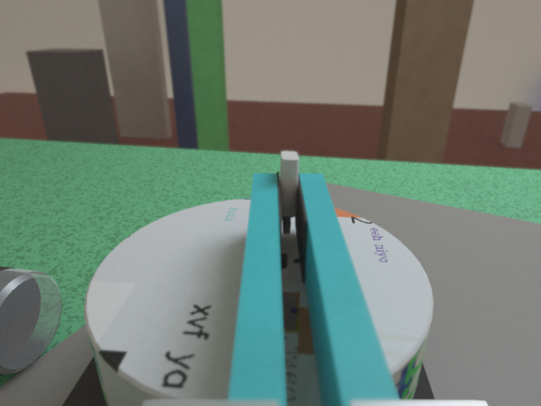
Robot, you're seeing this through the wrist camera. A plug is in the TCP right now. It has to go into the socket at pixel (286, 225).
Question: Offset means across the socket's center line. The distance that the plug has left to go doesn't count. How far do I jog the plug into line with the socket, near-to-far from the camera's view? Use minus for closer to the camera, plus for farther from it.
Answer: +8 mm

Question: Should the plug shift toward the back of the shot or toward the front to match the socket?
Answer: Toward the back

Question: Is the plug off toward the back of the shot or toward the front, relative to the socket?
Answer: Toward the front

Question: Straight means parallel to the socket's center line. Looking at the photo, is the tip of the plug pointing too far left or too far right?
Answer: It's pointing too far left.

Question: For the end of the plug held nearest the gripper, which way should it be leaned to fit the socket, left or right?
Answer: left

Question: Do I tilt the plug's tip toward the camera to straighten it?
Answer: No.

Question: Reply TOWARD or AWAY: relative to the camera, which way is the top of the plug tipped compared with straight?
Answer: AWAY
